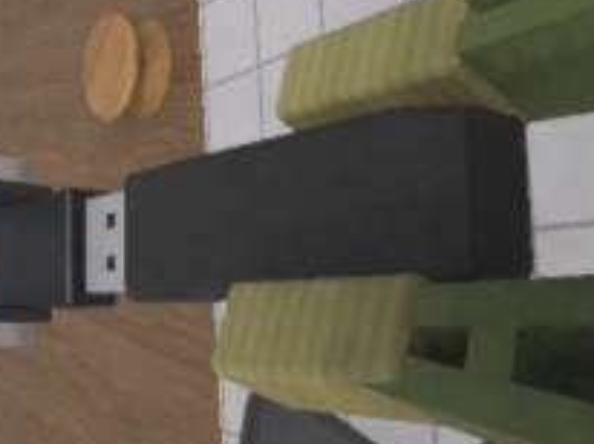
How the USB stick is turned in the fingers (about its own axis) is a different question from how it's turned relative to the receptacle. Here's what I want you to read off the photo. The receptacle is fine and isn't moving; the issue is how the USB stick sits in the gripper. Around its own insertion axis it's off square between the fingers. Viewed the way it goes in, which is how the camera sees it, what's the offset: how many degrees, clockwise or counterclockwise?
20.2 degrees counterclockwise
